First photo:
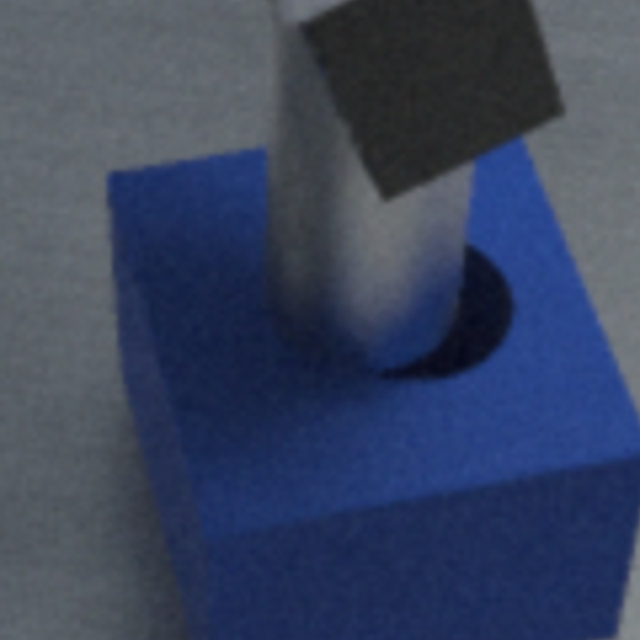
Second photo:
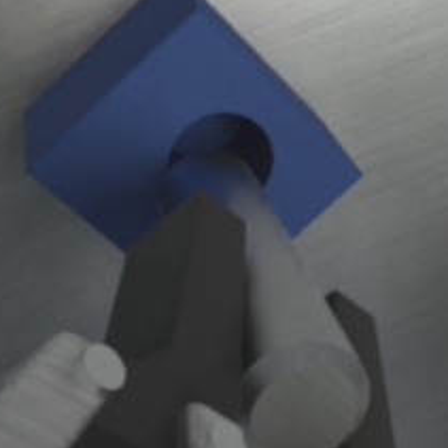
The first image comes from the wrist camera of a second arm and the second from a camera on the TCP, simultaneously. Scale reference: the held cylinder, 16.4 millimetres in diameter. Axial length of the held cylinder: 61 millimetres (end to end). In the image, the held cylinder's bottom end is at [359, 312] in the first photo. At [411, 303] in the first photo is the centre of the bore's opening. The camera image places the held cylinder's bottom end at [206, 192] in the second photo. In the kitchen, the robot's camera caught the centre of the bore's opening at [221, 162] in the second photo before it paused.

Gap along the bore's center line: 1.5 mm
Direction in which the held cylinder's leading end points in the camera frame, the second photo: [-0.24, -0.38, 0.89]
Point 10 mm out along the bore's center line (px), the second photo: [233, 188]
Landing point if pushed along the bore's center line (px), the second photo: [204, 188]
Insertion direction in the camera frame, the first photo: [-0.01, 0.59, 0.81]
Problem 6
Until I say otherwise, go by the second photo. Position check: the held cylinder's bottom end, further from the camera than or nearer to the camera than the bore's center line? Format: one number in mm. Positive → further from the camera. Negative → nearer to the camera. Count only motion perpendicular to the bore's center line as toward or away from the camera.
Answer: +3.1
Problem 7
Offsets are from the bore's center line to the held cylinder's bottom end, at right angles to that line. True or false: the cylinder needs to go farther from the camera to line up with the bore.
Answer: False
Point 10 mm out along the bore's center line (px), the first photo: [417, 222]
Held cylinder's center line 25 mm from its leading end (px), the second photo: [237, 263]
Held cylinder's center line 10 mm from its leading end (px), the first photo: [365, 230]
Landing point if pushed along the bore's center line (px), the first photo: [359, 324]
